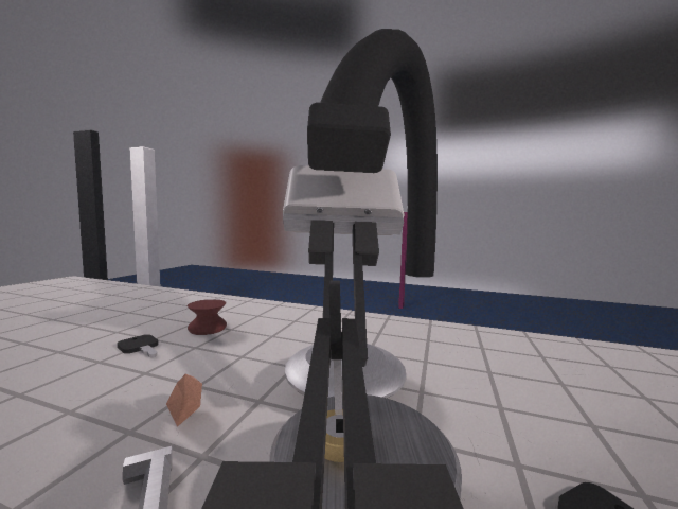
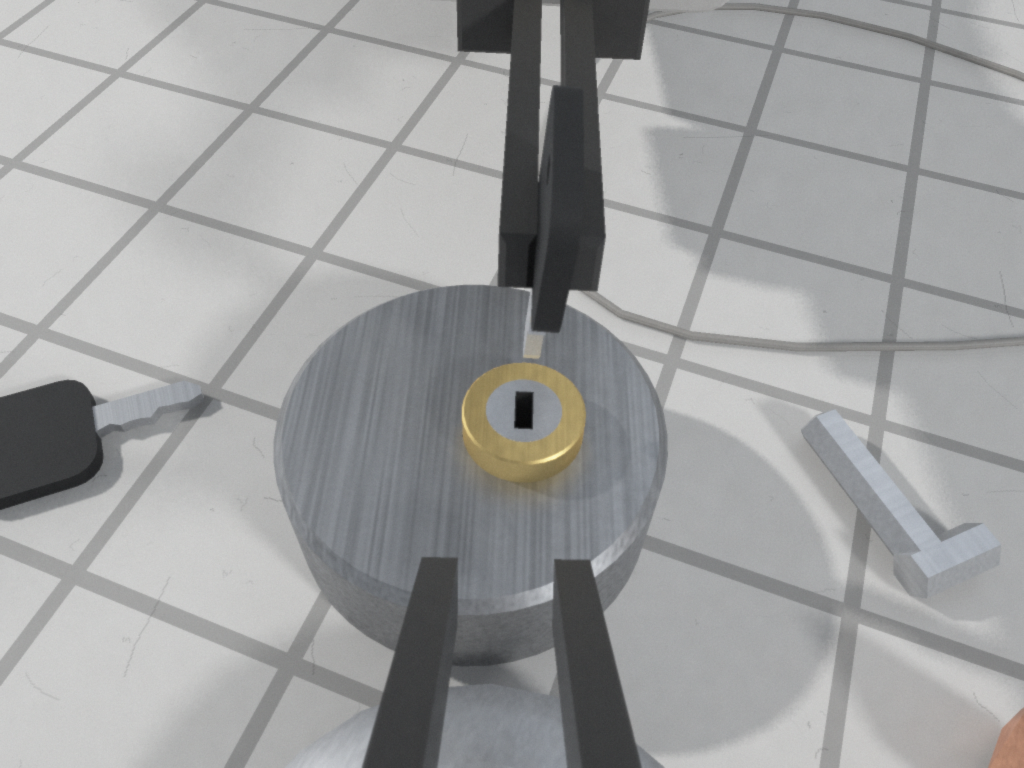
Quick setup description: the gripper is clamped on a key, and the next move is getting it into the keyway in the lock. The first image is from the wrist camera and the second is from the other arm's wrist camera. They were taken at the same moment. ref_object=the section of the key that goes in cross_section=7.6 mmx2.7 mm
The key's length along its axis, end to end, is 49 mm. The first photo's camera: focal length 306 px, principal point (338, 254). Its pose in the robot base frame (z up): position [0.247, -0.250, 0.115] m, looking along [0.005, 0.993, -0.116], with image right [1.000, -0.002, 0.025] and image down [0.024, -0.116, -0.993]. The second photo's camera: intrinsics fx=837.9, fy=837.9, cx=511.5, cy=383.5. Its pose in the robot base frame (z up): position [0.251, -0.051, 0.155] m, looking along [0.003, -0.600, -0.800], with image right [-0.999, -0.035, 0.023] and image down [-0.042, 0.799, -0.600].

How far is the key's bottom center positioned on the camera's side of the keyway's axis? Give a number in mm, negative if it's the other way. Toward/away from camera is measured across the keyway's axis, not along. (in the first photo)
5.7

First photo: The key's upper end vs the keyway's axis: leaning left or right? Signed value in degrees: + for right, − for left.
-3

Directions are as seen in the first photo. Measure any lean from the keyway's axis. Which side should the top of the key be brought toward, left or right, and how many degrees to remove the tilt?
Right, 3°

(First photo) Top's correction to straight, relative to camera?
7° toward the camera.

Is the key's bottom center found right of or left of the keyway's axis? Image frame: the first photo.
left

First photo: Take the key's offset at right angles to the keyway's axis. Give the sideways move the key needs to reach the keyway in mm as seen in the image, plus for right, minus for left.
+0.6 mm
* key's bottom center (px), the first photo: (338, 413)
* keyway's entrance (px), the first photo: (340, 425)
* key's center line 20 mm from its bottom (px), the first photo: (337, 359)
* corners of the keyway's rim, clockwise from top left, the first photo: (336, 418), (344, 419), (344, 432), (335, 432)
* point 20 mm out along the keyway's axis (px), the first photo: (341, 378)
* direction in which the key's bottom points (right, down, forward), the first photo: [0.03, 1.00, -0.01]
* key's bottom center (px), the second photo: (530, 352)
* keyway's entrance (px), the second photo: (524, 410)
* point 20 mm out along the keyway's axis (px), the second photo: (528, 337)
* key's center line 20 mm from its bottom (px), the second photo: (543, 283)
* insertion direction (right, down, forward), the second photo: [-0.02, 0.60, 0.80]
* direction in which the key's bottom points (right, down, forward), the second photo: [-0.07, 0.49, 0.87]
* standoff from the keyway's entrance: 9.2 mm
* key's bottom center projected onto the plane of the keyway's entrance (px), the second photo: (528, 384)
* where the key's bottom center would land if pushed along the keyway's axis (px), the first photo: (338, 435)
